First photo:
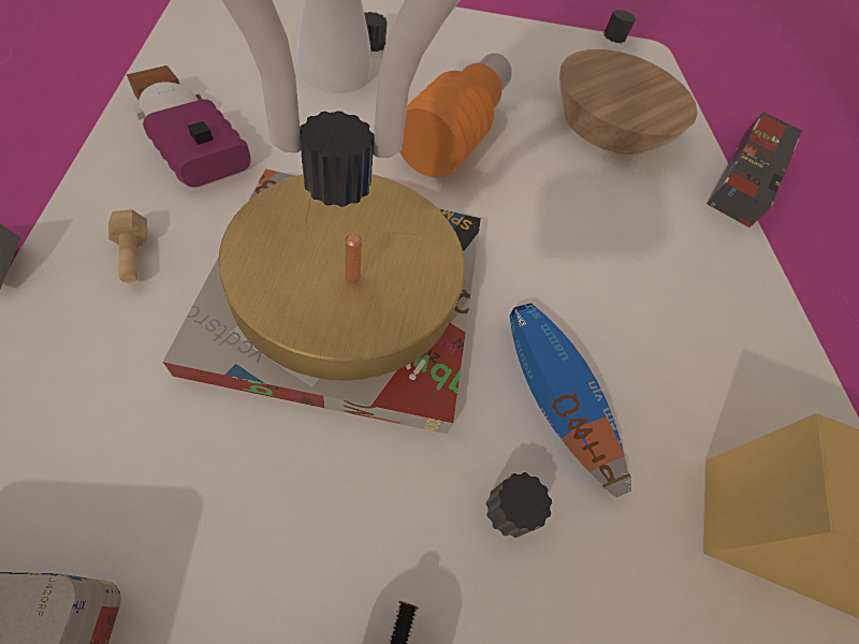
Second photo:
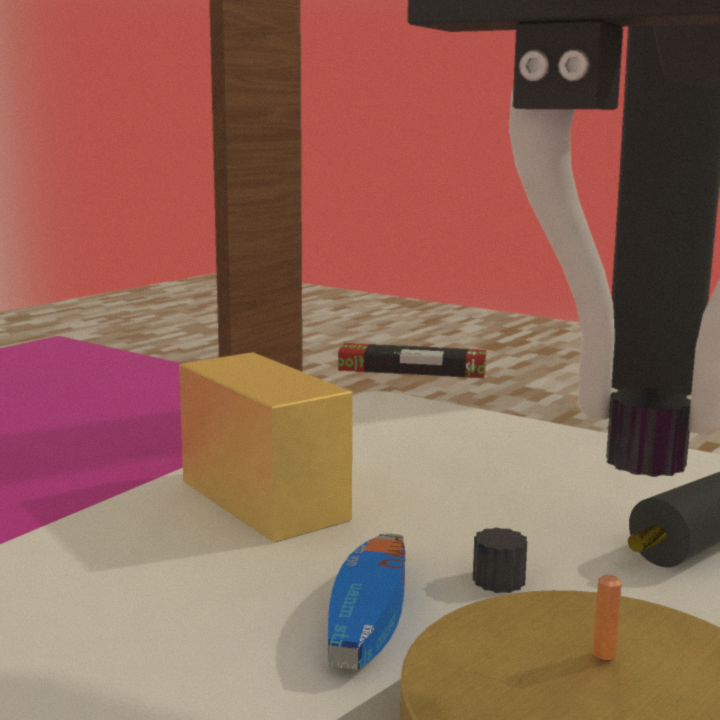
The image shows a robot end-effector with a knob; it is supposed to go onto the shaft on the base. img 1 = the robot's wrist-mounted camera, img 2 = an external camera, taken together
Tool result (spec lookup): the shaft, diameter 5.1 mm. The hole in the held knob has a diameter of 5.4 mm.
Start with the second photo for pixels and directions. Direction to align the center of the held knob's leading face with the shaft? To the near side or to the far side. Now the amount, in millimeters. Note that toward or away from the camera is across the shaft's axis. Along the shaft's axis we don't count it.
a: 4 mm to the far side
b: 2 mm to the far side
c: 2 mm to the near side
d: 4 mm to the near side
d
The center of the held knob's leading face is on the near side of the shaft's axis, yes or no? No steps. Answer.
No
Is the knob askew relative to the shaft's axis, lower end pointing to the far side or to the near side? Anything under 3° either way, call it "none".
none
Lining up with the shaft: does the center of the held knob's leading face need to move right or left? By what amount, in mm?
Left, 6 mm
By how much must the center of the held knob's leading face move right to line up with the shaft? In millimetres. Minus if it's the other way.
-6
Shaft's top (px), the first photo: (353, 238)
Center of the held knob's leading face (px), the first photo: (337, 182)
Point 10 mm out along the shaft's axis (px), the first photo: (354, 215)
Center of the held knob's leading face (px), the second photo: (645, 462)
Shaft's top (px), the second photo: (610, 578)
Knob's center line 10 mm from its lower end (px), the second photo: (649, 419)
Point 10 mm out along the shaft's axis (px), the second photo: (613, 536)
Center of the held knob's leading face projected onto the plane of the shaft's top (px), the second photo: (636, 573)
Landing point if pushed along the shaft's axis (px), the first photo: (338, 250)
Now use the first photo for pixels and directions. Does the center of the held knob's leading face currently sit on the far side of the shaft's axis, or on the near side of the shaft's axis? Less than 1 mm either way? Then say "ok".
Near side
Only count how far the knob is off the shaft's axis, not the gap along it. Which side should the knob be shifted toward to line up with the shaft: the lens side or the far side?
the far side
